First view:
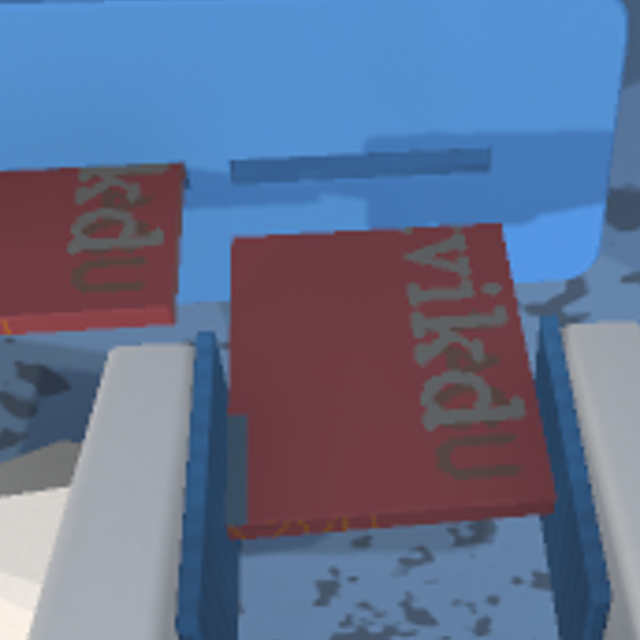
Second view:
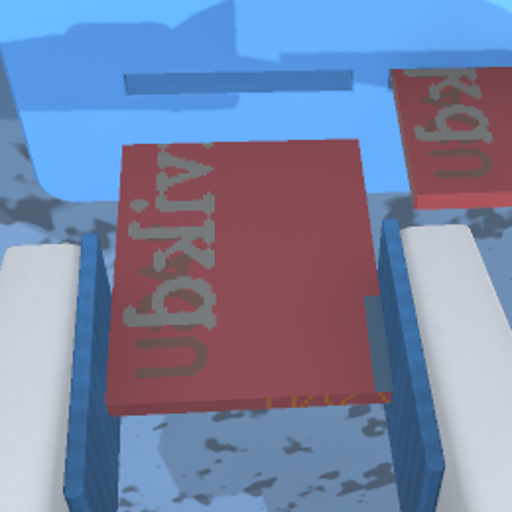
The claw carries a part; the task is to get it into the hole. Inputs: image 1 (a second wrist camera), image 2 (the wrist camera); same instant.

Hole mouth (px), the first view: (362, 167)
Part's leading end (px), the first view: (368, 237)
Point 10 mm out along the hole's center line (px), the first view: (368, 235)
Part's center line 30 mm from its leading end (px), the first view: (392, 498)
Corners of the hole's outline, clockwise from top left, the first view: (229, 161), (490, 149), (489, 173), (233, 185)
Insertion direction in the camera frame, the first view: [-0.13, -0.78, 0.61]
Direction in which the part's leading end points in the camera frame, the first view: [-0.13, -0.78, 0.61]
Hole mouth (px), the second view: (239, 83)
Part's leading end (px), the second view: (242, 148)
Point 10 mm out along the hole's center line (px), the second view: (242, 145)
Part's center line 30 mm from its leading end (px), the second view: (250, 384)
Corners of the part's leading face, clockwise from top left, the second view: (122, 143), (358, 137), (357, 152), (125, 158)
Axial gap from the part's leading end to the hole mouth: 10.4 mm
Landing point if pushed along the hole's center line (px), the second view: (239, 84)
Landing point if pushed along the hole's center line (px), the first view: (362, 167)

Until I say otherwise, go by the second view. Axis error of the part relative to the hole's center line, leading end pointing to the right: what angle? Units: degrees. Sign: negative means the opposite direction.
0
